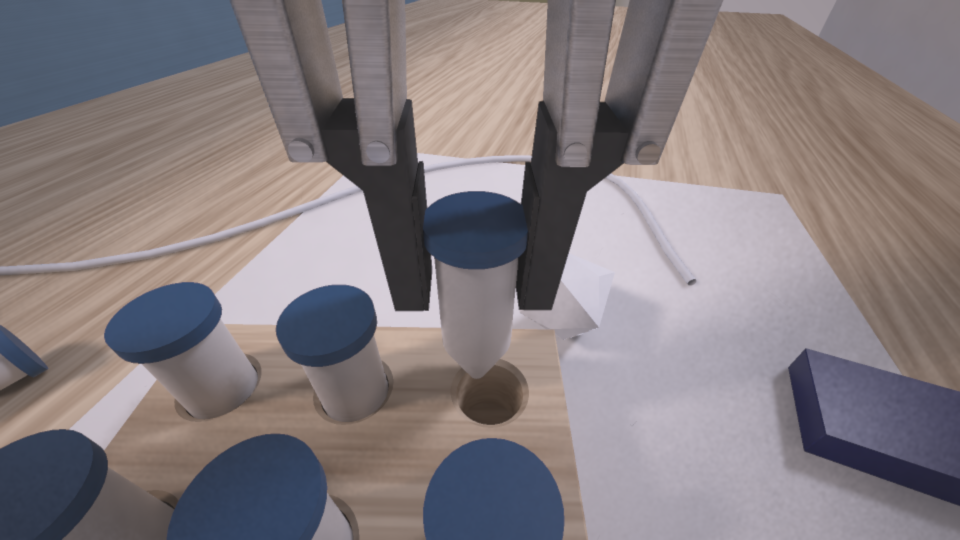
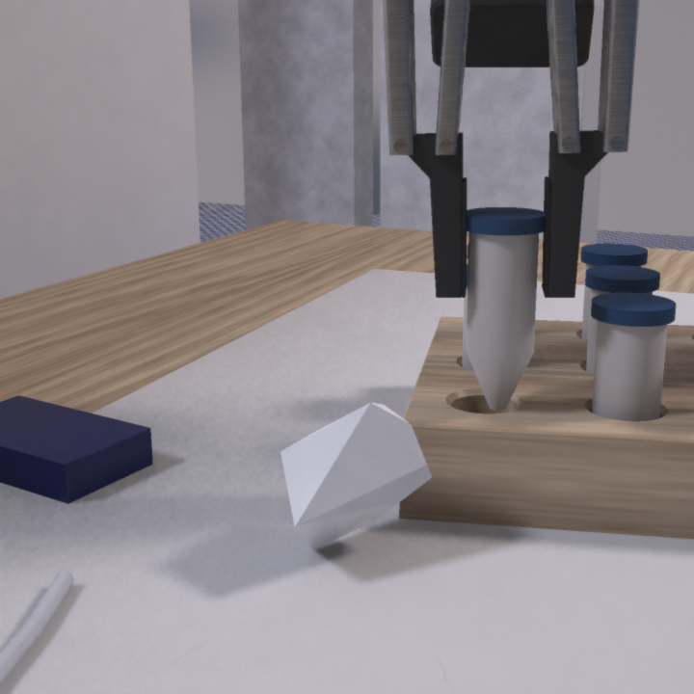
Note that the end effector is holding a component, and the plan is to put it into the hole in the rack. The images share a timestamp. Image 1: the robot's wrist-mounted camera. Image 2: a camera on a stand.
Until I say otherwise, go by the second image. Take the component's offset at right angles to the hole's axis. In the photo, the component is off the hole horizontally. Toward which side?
The right side
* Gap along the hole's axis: 0 mm

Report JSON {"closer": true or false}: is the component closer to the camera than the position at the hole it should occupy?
{"closer": true}

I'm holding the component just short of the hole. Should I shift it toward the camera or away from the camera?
I should shift it away from the camera.
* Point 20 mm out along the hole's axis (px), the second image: (486, 348)
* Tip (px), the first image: (476, 371)
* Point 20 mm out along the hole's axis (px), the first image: (490, 357)
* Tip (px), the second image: (497, 407)
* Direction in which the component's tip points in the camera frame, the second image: [0.01, 0.96, 0.27]
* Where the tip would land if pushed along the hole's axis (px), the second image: (497, 408)
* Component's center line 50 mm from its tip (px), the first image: (476, 275)
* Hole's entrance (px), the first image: (489, 389)
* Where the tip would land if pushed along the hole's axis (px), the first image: (476, 372)
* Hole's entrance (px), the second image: (484, 400)

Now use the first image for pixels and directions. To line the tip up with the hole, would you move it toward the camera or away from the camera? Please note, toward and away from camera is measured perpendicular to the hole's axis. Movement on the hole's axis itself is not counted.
Toward
